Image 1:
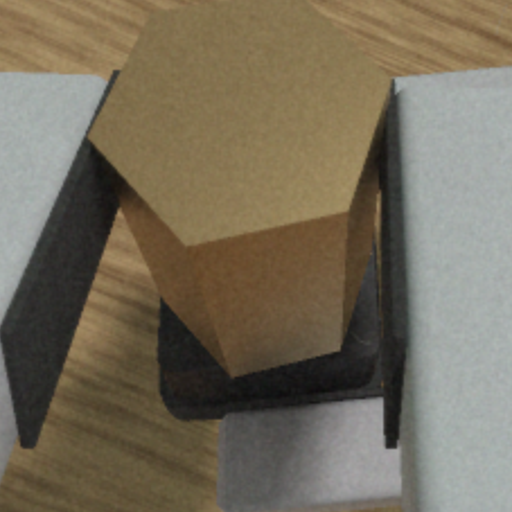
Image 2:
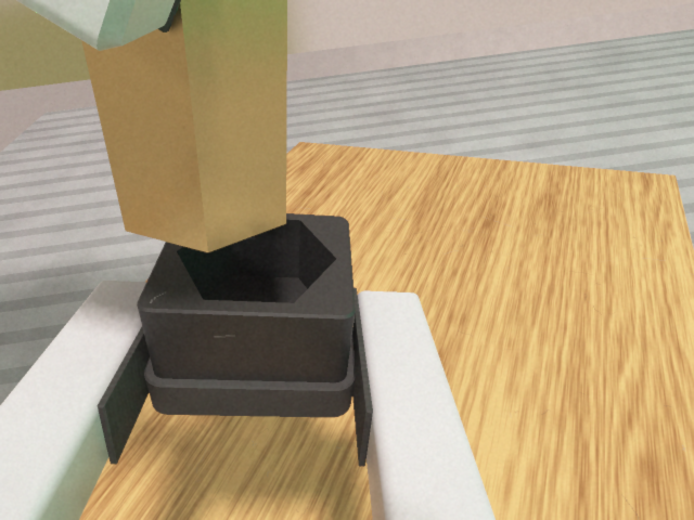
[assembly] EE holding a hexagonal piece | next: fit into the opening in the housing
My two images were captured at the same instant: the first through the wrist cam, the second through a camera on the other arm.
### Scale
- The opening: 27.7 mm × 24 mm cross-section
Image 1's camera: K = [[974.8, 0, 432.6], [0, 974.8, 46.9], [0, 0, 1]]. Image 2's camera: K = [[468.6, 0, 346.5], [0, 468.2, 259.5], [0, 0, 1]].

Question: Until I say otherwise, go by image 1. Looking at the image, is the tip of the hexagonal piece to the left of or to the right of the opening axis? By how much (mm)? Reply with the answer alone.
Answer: left, 0.4 mm

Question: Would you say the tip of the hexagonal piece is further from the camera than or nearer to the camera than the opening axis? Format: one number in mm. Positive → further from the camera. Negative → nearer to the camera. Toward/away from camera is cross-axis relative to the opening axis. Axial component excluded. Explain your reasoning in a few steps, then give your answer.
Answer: Image 1: tip at (269, 273), opening at (271, 244)
Image 2: tip at (209, 205), opening at (257, 255)
Let g be the gap along the axis, d the offset away from image 1's camera, and s the offset to the right in image 1
s ≈ -0.4 mm
In image 1 it looks -3.6 mm out along the axis: 0.35 g + 0.94 d = -3.6
In image 2 it looks 8.2 mm out along the axis: 0.8 g - 0.05 d - 0.6 s = 8.2
Solving: g = 9.5 mm, d = -7.4 mm
=> -7.4

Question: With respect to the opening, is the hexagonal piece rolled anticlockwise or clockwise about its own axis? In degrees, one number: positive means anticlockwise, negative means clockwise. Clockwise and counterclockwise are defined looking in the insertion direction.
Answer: -20
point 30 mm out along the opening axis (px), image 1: (266, 150)
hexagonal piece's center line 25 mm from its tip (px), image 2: (191, 36)
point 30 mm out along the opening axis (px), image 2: (251, 78)
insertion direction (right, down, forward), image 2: [-0.09, 0.79, 0.60]
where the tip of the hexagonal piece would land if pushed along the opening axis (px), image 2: (214, 252)
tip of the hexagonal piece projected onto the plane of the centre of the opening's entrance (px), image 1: (270, 297)

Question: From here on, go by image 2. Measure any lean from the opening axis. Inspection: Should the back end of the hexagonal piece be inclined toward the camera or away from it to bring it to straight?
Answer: The back end should be inclined 2° toward the camera.

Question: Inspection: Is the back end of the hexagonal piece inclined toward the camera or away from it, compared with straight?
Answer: The back end is inclined 2° away from the camera.

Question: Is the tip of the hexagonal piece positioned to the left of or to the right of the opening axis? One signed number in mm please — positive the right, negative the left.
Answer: -7.3

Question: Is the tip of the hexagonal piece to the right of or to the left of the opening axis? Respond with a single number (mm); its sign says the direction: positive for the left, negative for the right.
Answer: 7.3
